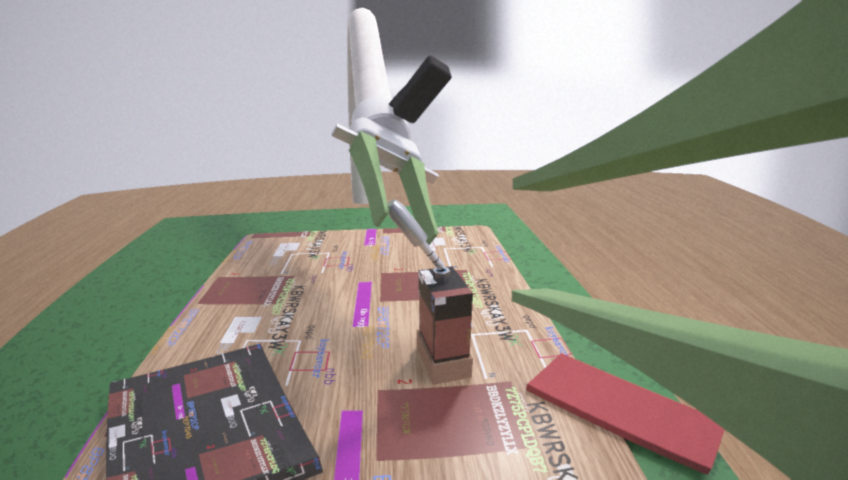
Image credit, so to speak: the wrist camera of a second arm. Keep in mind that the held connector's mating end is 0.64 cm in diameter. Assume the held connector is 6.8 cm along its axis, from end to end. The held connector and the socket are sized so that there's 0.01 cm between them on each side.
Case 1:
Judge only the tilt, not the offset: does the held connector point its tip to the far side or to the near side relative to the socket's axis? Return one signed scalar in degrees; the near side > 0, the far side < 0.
-13.2
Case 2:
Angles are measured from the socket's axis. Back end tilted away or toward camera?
toward
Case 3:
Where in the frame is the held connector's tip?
(441, 267)
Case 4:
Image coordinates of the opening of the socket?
(441, 270)
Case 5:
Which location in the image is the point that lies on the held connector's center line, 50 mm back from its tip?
(404, 221)
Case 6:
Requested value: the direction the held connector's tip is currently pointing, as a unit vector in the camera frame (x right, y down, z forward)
[0.55, 0.70, 0.45]
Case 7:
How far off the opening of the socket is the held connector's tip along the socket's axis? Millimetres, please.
2.4 mm
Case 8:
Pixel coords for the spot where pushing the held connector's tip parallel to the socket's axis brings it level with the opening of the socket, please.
(441, 270)
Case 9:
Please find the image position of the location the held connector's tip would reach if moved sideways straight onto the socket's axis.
(441, 267)
